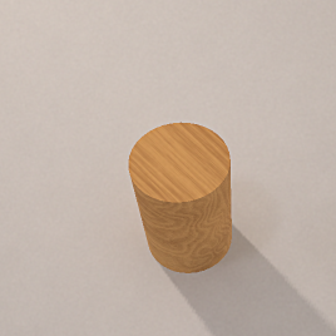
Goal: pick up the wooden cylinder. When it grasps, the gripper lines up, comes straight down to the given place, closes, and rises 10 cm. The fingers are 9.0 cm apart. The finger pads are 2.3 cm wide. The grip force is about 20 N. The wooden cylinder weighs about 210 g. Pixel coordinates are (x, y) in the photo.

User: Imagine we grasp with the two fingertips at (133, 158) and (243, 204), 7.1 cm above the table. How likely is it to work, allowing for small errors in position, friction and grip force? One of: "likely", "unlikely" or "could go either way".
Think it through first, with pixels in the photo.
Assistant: Way in: clear.
The fingers overlap it by 2.5 cm from their tips.
Width at the pads: 6.8 cm
Once gripped, the pads press on it head-on.
Weight: about 210 g
Center of mass: (185, 201), 0.4 cm horizontally from the middle of where it's gripped
The pads can hold that.
Answer: likely
